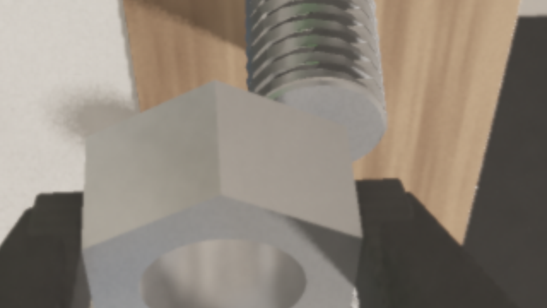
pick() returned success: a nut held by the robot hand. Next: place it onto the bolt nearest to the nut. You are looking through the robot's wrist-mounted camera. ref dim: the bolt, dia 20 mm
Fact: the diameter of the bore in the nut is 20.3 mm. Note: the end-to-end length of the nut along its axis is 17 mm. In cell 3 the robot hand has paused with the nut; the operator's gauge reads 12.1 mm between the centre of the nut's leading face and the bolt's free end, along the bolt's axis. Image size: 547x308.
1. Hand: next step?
Tilt the nut's back end 2 degrees left, pivoting on its leading end. Move the nut 14 mm right and 6 mm to the far side. Then push it straight on.
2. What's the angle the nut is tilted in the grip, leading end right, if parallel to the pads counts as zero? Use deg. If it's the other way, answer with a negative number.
0
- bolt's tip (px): [317, 130]
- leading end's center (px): [217, 176]
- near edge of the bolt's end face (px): [318, 85]
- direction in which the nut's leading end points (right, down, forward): [-0.03, -0.82, 0.57]
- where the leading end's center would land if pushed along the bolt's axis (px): [217, 106]
